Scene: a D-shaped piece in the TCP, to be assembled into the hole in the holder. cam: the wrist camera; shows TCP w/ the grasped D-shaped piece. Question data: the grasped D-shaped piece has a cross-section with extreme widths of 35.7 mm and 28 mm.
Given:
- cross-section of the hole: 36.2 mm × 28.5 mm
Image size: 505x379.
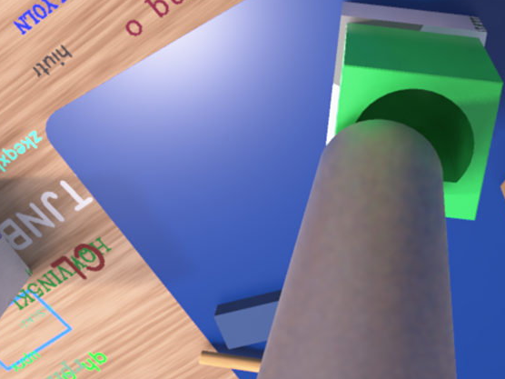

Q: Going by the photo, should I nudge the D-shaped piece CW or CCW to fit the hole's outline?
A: Nudge it 6° CW.
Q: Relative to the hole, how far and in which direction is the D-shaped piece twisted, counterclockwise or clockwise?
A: It's twisted 6° counterclockwise.
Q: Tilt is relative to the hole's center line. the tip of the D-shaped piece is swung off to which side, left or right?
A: right
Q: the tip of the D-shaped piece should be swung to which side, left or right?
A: left
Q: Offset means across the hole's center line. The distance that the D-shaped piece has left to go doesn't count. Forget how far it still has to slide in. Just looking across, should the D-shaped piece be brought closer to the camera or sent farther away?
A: closer
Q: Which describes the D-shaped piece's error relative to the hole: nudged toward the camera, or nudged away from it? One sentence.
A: It's nudged away from the camera.
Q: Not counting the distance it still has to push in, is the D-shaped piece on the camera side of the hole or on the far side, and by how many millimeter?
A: On the far side, 5.4 mm.
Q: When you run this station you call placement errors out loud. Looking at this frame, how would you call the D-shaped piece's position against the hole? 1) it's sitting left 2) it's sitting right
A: 1
